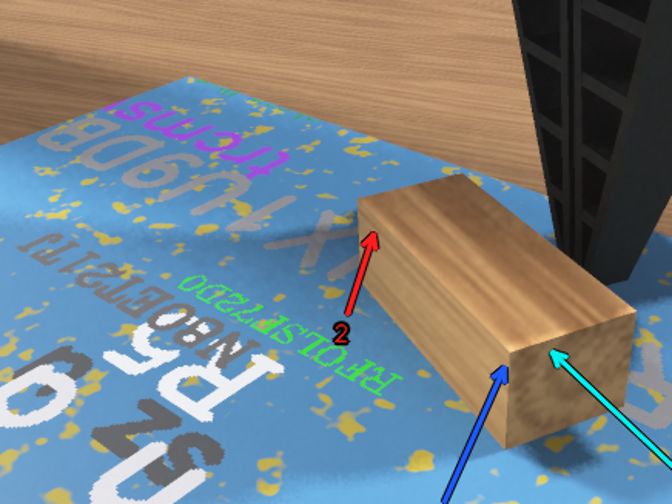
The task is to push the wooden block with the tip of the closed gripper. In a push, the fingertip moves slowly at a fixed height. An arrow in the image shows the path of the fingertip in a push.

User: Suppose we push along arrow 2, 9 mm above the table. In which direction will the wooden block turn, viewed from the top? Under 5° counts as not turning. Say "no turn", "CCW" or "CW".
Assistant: CW
